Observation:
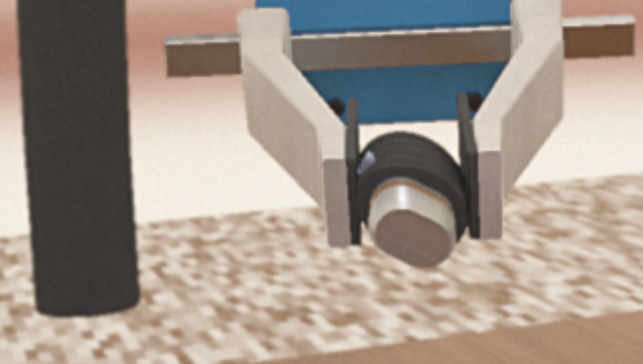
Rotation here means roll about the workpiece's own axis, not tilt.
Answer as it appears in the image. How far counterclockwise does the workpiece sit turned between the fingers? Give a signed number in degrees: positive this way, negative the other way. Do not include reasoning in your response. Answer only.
-30.8
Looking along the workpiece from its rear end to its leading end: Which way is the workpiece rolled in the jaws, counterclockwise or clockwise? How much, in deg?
Counterclockwise, 30.8°
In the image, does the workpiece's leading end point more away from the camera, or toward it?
Toward
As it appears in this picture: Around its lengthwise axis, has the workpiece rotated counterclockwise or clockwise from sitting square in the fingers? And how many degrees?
Clockwise, 30.8°
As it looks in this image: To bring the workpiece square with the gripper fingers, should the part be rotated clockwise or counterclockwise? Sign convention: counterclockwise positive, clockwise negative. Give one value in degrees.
+30.8
